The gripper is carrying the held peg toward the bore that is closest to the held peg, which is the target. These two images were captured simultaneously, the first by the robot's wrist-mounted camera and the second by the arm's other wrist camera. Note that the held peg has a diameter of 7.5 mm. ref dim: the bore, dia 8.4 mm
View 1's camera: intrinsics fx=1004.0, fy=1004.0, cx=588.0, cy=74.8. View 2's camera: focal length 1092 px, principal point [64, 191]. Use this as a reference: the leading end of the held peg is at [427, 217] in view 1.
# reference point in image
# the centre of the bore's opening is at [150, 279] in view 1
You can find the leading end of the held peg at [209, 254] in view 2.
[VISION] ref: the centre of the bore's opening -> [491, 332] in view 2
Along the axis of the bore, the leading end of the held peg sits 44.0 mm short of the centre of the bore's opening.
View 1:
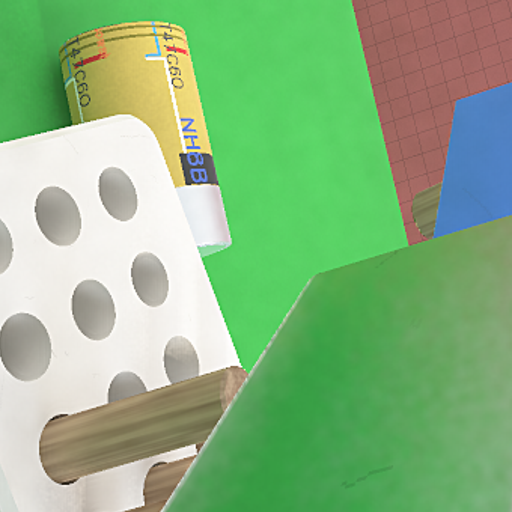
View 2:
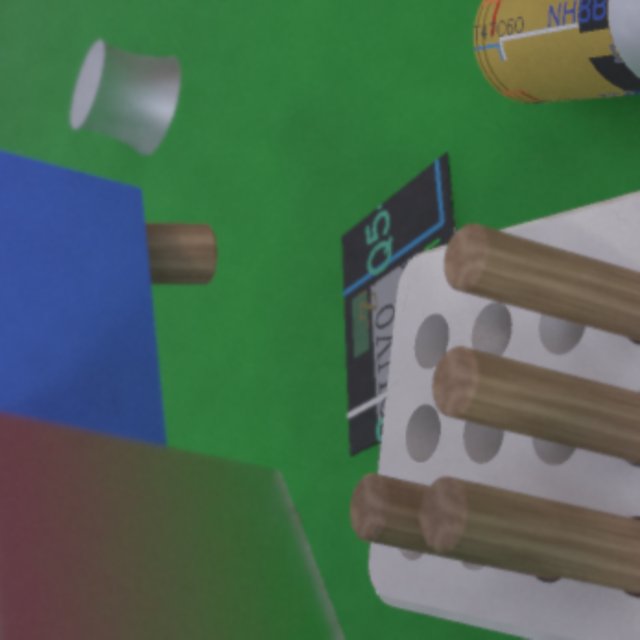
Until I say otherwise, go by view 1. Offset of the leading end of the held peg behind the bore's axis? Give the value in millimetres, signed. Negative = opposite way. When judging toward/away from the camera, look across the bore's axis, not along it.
0
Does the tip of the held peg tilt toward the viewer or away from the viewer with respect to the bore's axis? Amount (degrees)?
away, 13°
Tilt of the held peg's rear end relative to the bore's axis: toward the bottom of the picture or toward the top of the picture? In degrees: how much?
up, 6°
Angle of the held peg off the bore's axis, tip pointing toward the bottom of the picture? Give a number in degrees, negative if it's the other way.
6
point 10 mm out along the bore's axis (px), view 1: [209, 260]
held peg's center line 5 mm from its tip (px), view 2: [169, 253]
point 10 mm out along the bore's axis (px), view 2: [428, 315]
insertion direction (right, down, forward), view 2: [0.94, 0.26, 0.23]
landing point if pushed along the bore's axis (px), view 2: [509, 334]
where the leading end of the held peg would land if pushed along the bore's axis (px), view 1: [156, 304]
